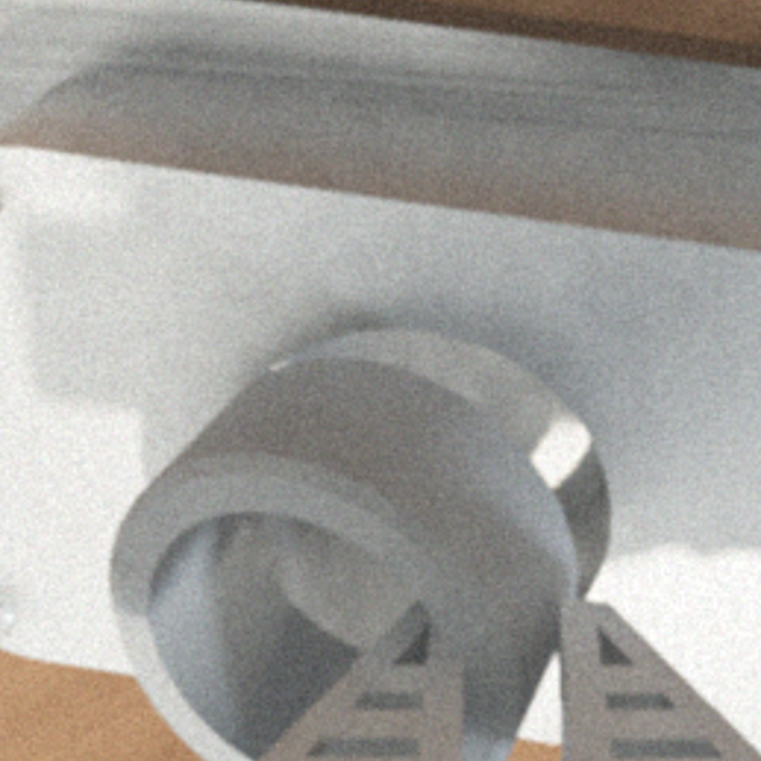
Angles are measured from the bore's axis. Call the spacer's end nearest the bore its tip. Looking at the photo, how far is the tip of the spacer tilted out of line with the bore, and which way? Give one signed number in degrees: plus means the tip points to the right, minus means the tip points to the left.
12°

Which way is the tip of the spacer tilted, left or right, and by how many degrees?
Right, 12 degrees

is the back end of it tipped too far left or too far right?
left

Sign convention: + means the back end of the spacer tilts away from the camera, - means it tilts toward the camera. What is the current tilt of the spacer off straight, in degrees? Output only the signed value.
+5

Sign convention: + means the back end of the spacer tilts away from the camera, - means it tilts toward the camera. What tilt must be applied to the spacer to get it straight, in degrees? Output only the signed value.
-5

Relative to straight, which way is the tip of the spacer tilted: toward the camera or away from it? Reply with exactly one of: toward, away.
toward

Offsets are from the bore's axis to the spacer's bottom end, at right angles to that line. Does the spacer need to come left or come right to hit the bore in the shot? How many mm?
Right, 1.8 mm
